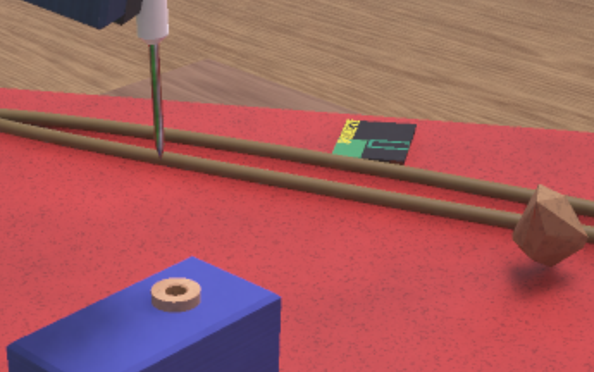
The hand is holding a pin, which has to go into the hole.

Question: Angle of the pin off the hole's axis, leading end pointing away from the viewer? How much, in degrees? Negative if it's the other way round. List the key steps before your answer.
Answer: Leading end at [160, 159]
30 mm back along its center line: [151, 13]
If it were straight, that would be at [157, 12]
The difference has a component of 0.2 px toward the viewer
At about 1.63 px/mm, that's 0.2 / 1.63 = 0.1 mm
Its tail end leans asin(0.1 / 30) = 0° that way
Answer: 0
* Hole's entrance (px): [175, 289]
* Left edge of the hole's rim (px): [164, 290]
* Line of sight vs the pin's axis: 67°
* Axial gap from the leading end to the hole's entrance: 30.8 mm
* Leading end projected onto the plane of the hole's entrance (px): [163, 291]
